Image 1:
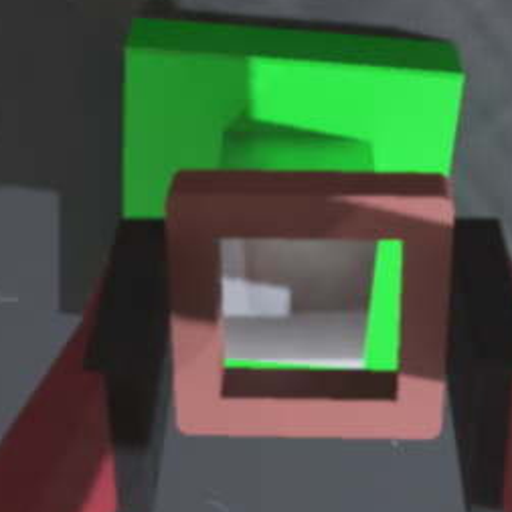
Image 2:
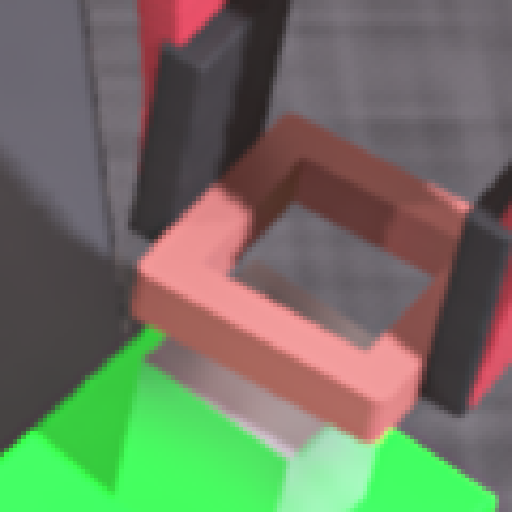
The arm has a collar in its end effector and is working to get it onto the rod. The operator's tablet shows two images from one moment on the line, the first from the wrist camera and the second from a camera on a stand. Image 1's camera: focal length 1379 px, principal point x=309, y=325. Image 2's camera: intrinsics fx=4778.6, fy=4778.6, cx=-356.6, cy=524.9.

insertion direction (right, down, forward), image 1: [0.00, -0.53, 0.85]
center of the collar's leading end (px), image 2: x=324, y=299
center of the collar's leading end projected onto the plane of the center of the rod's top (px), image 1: x=310, y=261
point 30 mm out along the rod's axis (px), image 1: x=287, y=415
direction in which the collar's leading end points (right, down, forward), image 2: [-0.04, 0.65, 0.76]
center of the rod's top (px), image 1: x=290, y=295
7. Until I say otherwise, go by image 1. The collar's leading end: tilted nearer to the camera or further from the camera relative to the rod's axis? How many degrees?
2° further
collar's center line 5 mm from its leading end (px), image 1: x=309, y=309
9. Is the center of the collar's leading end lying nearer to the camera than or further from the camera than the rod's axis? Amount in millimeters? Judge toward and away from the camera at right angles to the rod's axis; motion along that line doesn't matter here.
5.7 mm nearer
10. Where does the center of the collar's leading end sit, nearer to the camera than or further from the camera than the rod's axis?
nearer
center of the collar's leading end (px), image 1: x=310, y=292
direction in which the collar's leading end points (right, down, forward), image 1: [0.03, -0.50, 0.87]
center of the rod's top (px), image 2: x=271, y=356
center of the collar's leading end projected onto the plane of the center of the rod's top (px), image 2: x=314, y=342
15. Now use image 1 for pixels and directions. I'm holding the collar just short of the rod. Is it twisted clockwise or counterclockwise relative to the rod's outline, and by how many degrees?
Counterclockwise, 5 degrees.
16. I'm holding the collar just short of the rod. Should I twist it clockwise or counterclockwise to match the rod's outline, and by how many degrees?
Clockwise, 5 degrees.
